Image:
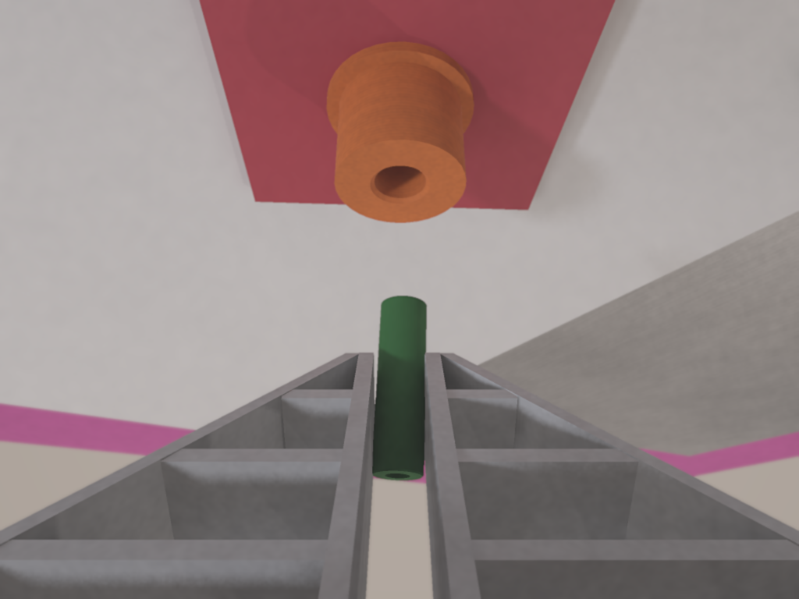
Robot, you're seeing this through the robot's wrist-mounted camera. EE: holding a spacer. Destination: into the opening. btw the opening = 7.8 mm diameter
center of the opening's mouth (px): (400, 185)
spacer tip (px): (403, 306)
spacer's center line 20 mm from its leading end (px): (398, 457)
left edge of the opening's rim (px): (374, 185)
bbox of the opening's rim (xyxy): [374, 168, 426, 201]
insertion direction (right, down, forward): [0.00, -0.89, 0.46]
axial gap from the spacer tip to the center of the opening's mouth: 0.0205 m
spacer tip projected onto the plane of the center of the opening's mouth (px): (403, 183)
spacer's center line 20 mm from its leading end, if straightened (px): (404, 458)

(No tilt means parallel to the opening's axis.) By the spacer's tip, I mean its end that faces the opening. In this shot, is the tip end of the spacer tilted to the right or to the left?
It's tilted to the right.

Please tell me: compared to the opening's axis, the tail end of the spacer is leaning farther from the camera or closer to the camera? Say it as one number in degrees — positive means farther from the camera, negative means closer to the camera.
0

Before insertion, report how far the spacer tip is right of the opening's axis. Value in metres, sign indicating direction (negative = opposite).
0.0005

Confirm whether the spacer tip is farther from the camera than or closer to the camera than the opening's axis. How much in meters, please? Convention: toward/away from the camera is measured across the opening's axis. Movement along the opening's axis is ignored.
closer, 0.0004 m
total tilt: 2°
